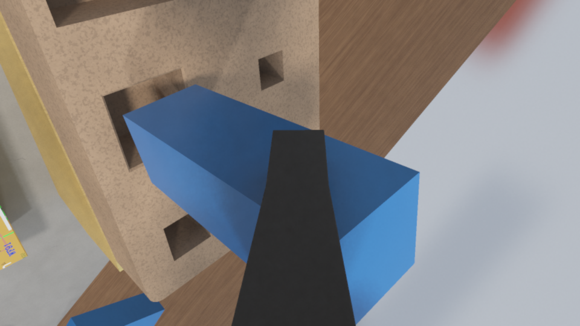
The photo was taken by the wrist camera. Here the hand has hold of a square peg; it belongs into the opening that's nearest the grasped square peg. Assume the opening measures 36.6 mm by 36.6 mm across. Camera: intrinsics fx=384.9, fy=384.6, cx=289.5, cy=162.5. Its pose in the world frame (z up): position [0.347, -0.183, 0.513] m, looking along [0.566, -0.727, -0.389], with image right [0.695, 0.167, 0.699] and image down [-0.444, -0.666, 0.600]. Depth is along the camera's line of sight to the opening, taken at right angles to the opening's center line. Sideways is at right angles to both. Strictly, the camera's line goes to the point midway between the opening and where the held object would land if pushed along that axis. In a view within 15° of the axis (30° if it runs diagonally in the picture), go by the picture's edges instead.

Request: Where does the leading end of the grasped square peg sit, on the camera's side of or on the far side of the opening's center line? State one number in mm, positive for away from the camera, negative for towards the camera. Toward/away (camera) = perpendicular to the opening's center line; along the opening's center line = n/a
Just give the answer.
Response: -2.4
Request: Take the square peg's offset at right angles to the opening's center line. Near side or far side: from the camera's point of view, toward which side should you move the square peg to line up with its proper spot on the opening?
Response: Far side
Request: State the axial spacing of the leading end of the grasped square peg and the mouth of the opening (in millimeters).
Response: 19.1 mm
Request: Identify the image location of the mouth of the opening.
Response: (156, 119)
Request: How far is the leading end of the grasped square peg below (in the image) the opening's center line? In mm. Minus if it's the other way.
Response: 1.5
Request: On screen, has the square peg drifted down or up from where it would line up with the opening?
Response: Down
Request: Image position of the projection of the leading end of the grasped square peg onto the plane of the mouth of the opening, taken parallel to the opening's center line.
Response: (150, 119)
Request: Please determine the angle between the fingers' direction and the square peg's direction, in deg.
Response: 45 degrees
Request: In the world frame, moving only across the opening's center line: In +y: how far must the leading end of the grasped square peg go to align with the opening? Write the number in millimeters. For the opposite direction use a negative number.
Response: -0.9
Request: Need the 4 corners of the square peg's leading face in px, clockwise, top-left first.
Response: (122, 115), (195, 84), (214, 148), (151, 182)
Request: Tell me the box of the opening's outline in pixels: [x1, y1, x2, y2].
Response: [104, 68, 197, 169]
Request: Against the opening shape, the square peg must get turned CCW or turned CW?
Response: CW
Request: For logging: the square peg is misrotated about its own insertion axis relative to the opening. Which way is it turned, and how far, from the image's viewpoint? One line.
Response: counterclockwise 3 degrees
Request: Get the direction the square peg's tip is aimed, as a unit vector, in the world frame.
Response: [0.06, -0.37, -0.93]
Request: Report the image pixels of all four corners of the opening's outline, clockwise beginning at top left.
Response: (104, 96), (182, 68), (197, 137), (130, 169)
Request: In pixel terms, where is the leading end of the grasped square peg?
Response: (173, 133)
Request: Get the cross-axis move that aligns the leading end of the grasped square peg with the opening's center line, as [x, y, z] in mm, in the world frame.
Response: [2.6, -0.9, 0.3]
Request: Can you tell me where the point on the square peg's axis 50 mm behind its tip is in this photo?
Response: (243, 175)
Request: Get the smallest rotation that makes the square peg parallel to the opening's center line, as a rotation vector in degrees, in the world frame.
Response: [4, 3, -1]
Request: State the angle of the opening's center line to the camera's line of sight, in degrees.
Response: 34 degrees
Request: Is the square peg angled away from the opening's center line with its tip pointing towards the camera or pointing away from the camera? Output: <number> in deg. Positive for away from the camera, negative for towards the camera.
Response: 6
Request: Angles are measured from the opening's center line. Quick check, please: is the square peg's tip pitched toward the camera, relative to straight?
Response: No
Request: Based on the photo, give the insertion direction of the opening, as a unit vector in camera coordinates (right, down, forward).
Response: [-0.72, -0.37, 0.59]
